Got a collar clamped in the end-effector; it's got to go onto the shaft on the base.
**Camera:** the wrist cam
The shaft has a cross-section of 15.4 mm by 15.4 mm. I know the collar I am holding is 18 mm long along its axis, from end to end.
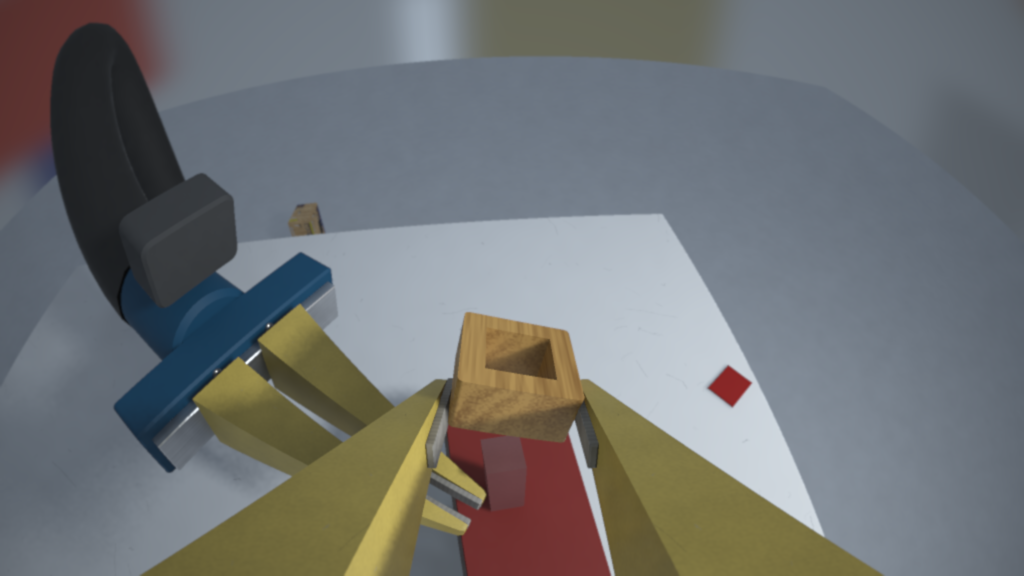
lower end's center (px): (506, 396)
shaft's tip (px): (503, 453)
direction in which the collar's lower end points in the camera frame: [-0.24, 0.86, 0.45]
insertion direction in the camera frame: [0.00, 0.74, 0.67]
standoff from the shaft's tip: 38.1 mm
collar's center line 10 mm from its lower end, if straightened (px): (506, 377)
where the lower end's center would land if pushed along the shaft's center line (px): (507, 449)
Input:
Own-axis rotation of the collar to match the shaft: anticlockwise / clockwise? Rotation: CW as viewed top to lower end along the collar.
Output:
anticlockwise
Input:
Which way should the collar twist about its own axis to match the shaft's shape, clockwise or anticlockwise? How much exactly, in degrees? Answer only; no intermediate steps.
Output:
10.7 degrees anticlockwise
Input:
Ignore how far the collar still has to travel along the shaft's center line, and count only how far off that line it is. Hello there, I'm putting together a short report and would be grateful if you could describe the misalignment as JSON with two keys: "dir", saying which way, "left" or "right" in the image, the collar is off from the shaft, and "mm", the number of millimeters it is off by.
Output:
{"dir": "right", "mm": 1.6}
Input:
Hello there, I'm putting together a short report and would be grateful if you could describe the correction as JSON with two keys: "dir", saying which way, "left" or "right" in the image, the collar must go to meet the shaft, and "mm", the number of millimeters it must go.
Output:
{"dir": "left", "mm": 1.6}
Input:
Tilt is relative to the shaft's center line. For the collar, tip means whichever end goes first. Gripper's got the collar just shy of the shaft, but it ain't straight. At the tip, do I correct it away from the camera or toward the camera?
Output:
Away
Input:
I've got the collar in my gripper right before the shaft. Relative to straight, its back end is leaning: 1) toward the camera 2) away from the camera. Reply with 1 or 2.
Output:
2
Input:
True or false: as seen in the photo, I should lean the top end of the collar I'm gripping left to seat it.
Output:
True
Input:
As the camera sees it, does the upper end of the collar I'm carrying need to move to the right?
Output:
No
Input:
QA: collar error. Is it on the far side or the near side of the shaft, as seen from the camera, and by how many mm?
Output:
Far side, 1.7 mm
